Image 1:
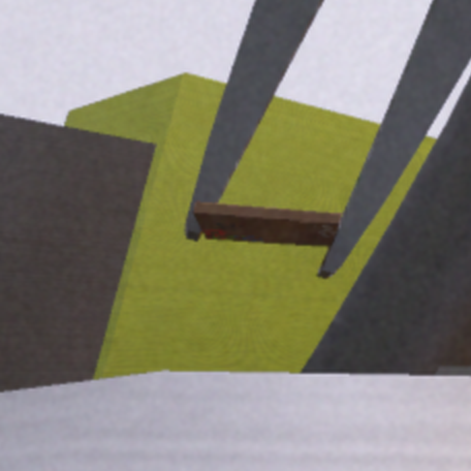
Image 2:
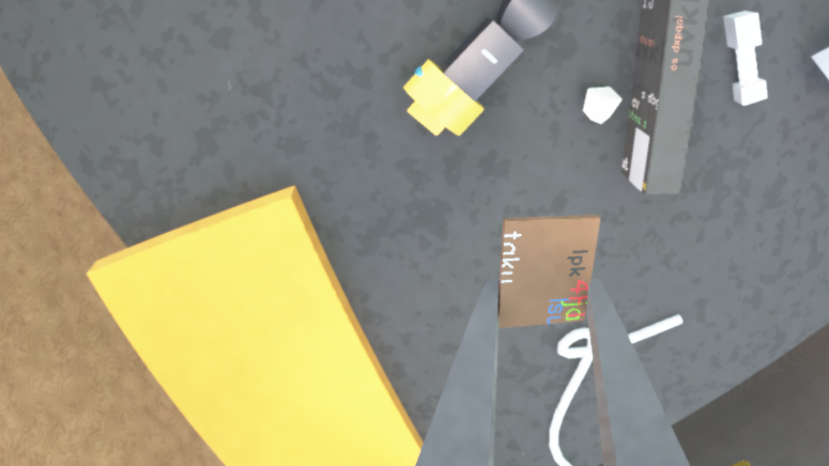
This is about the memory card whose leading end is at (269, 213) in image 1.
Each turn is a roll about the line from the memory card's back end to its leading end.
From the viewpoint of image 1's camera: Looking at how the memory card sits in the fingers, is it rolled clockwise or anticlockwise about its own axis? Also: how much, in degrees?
anticlockwise, 13°

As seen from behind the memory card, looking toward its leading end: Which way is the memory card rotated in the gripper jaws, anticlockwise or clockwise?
clockwise
